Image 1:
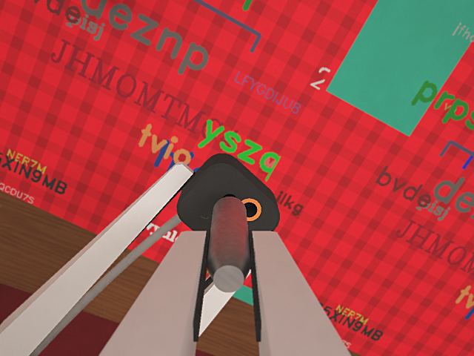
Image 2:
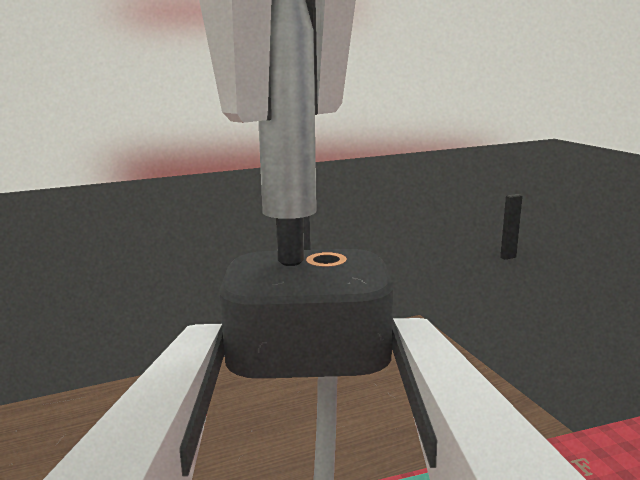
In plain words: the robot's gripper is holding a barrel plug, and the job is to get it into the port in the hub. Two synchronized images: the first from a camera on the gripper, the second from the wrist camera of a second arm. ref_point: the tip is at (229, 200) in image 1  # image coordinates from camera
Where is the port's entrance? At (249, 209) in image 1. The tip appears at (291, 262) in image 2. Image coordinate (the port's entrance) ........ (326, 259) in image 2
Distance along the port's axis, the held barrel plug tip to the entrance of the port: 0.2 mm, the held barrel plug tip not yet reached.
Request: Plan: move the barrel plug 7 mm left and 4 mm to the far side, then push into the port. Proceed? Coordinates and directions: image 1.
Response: No. That move goes the wrong way. Shift the barrel plug 7 mm right and 4 mm to the far side. Then guide it straight in.
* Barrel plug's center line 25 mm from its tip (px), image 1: (229, 230)
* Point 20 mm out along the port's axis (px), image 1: (251, 233)
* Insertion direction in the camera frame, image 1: [-0.01, -0.29, 0.96]
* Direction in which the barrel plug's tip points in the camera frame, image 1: [-0.01, -0.29, 0.96]
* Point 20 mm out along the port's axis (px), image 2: (324, 164)
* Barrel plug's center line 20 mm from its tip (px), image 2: (288, 166)
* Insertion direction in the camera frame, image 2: [0.02, 0.95, 0.31]
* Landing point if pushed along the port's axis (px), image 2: (291, 263)
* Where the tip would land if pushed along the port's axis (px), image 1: (229, 200)
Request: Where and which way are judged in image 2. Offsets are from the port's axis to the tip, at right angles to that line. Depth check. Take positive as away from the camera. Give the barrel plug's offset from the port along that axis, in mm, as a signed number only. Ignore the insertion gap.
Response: -2
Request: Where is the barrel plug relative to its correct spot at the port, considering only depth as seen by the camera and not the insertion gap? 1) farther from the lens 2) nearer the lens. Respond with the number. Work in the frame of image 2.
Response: 2
